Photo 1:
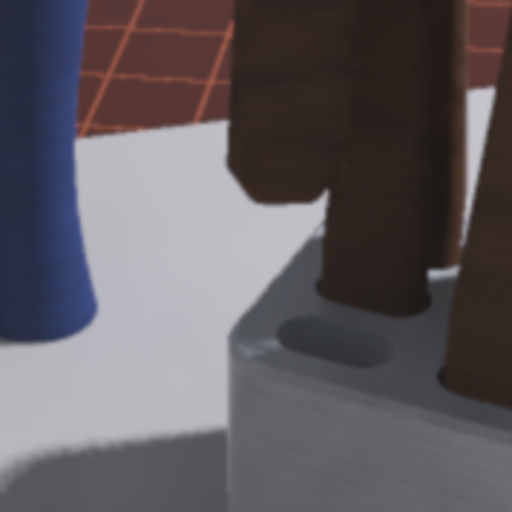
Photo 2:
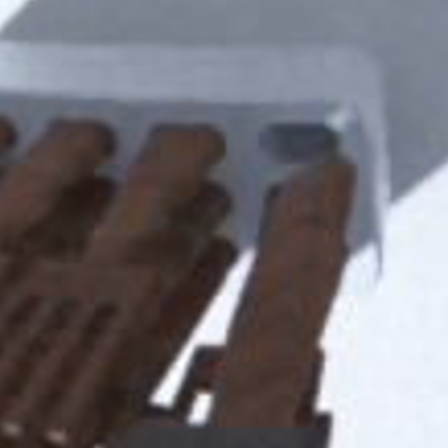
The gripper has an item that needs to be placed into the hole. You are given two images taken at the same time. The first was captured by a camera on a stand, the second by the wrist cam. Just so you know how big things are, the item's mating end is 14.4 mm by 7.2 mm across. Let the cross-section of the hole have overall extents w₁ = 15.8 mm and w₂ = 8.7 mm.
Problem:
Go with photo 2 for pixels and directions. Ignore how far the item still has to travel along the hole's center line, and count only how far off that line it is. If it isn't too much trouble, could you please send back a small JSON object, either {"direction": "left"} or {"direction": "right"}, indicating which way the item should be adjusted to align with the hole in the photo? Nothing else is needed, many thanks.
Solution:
{"direction": "left"}

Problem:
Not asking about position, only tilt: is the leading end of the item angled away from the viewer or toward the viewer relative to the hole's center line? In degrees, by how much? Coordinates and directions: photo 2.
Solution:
3.6° toward

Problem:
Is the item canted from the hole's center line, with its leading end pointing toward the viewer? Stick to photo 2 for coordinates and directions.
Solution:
yes

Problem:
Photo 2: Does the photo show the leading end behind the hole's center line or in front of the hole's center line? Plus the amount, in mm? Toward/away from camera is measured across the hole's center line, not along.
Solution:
5 mm in front

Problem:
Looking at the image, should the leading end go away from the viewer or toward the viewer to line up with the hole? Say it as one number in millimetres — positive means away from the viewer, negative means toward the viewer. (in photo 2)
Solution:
5

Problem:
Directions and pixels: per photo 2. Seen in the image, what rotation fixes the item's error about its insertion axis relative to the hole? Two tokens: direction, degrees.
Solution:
clockwise 31.5

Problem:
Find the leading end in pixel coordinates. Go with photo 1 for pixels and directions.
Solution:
(283, 196)

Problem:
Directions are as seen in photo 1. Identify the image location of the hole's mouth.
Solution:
(335, 341)

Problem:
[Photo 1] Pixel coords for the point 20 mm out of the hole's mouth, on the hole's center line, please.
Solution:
(342, 200)

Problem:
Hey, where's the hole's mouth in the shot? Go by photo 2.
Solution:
(299, 144)

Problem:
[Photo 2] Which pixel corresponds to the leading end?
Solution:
(320, 172)

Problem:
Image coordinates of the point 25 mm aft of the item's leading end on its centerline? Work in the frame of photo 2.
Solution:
(299, 248)

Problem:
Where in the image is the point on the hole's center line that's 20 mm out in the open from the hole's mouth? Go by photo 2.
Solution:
(284, 186)

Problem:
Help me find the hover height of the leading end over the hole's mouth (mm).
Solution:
20

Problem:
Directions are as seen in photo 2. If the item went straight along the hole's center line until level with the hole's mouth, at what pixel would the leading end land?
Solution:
(332, 130)

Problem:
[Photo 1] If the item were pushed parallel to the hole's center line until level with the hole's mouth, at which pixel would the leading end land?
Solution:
(280, 340)

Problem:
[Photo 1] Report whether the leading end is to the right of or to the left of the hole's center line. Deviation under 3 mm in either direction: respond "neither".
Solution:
left

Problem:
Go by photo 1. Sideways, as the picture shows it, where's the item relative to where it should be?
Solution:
Too far left
